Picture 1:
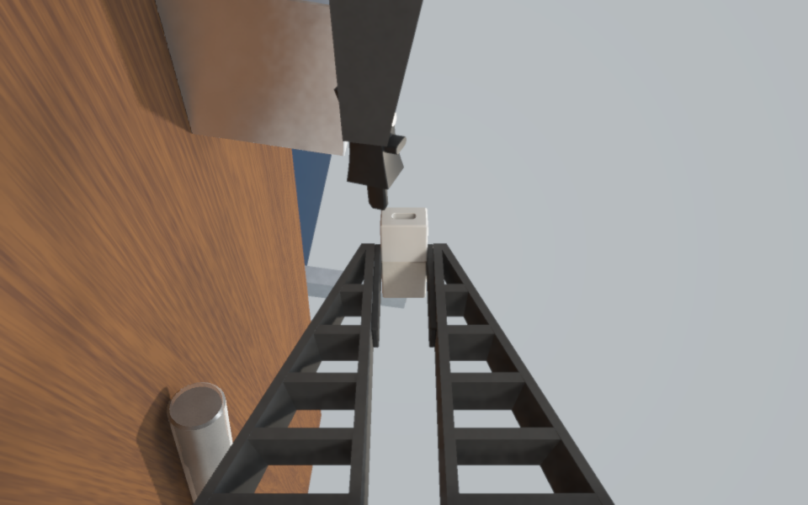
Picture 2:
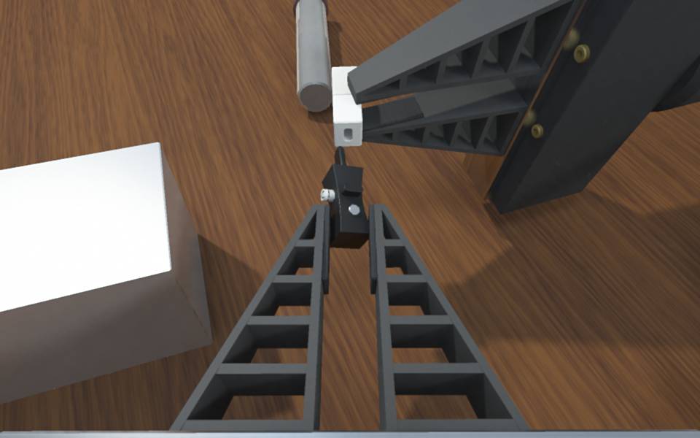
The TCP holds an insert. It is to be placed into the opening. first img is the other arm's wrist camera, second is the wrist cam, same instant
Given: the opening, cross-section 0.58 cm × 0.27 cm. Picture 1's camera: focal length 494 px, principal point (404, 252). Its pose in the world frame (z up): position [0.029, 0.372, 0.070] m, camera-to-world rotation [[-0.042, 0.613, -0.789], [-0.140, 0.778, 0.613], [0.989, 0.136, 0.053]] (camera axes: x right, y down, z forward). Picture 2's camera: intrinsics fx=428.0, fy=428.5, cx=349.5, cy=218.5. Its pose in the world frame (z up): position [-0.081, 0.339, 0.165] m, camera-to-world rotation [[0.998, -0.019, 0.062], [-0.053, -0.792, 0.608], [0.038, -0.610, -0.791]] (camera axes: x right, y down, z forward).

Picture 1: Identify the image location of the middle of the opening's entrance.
(404, 216)
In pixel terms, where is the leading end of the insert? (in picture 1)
(378, 207)
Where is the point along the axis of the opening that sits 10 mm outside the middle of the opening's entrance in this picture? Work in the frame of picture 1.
(404, 180)
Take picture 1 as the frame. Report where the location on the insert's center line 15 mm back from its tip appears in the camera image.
(374, 155)
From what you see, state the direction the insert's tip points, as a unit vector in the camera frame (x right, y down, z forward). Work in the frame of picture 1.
[0.04, 0.74, 0.67]
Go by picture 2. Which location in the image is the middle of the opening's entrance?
(348, 134)
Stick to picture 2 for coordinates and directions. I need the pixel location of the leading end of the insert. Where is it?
(338, 149)
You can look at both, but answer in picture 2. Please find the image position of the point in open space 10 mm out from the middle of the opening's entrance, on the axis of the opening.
(349, 160)
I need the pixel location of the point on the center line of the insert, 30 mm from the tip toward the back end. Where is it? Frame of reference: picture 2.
(349, 233)
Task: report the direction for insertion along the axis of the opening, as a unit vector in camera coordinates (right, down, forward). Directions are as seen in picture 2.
[-0.05, -0.87, 0.49]
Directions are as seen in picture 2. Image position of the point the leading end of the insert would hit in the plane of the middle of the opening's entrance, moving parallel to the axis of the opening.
(338, 148)
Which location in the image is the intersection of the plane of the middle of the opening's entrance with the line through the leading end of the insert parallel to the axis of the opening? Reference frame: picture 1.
(378, 209)
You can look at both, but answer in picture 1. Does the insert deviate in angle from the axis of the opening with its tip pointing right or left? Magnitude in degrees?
right, 2 degrees
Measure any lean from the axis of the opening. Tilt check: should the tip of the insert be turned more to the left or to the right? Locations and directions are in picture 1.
left
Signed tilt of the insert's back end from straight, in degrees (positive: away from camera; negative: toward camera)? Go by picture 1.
-4°
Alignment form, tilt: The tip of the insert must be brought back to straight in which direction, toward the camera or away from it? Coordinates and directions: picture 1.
The tip must be brought back 4° toward the camera.
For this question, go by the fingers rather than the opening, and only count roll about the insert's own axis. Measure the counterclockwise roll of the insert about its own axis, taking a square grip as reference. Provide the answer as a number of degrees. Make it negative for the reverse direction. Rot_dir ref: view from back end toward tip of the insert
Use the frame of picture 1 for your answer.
-22
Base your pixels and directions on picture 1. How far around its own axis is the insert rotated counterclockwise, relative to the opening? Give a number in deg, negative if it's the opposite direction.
-21
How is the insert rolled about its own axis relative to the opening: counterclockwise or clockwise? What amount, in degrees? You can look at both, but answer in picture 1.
clockwise, 21 degrees
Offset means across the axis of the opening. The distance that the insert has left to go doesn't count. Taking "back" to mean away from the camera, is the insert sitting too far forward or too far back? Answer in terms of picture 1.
too far back
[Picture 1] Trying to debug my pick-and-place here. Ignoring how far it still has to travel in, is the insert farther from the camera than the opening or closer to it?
Farther
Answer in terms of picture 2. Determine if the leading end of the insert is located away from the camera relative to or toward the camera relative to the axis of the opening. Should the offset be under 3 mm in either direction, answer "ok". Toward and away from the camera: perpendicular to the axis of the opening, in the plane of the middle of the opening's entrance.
away
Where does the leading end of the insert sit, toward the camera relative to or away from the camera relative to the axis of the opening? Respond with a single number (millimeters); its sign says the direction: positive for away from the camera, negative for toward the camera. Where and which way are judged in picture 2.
6.3
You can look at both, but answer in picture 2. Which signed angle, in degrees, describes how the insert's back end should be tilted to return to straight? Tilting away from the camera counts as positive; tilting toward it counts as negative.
-2°
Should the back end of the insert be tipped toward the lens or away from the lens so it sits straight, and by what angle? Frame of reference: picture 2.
Toward the lens, 2°
